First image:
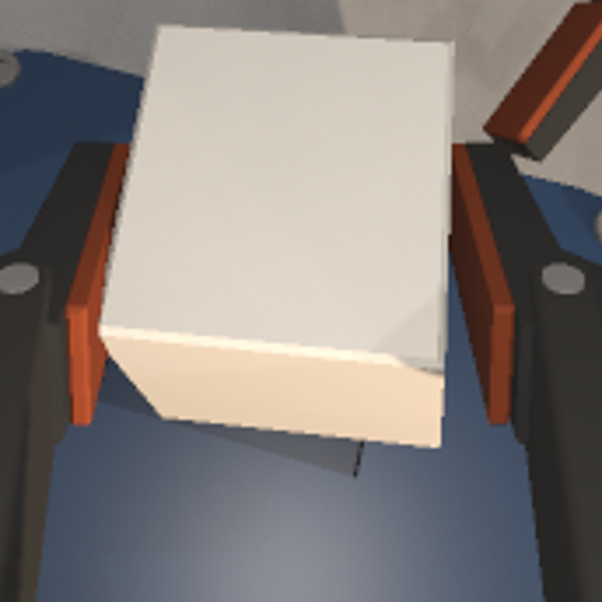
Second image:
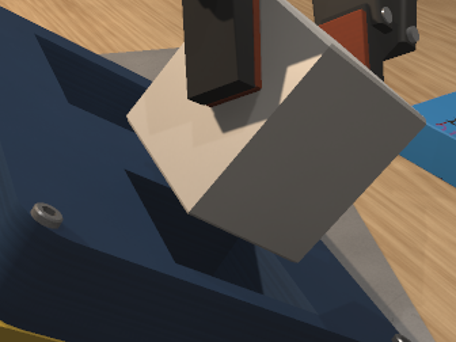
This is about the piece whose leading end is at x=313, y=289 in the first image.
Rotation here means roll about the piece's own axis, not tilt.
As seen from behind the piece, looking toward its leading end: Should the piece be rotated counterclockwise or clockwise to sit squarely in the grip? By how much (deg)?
Counterclockwise, 7°
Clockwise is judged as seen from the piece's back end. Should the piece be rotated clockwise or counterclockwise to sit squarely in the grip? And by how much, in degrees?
Counterclockwise, 7°
